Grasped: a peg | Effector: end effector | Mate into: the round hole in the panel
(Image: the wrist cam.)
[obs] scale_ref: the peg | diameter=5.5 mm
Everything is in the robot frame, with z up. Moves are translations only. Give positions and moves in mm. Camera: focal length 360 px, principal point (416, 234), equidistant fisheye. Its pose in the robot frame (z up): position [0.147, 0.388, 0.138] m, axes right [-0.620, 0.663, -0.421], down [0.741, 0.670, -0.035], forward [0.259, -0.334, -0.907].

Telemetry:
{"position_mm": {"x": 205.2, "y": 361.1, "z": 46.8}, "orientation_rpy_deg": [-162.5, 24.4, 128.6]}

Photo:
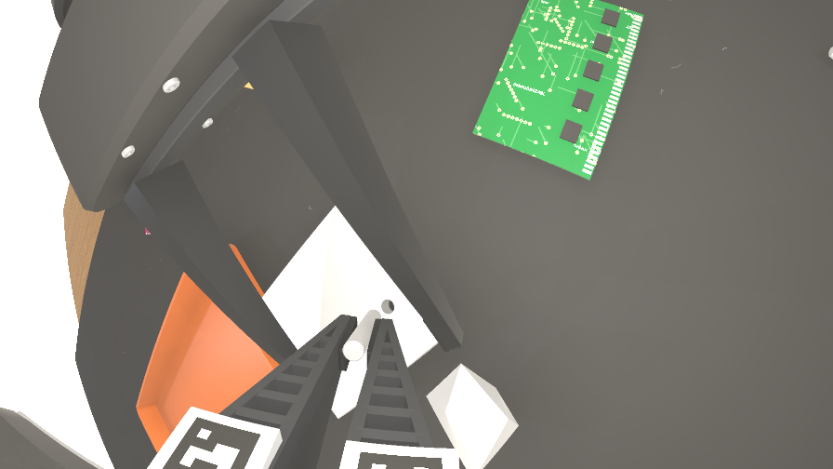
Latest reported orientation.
[-162.5, 24.4, 128.6]
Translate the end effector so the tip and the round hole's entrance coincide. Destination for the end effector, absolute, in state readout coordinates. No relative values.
{"x": 204.7, "y": 359.0, "z": 34.5}
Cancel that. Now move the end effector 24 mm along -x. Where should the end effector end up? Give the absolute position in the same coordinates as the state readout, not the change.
{"x": 181.2, "y": 361.1, "z": 46.8}
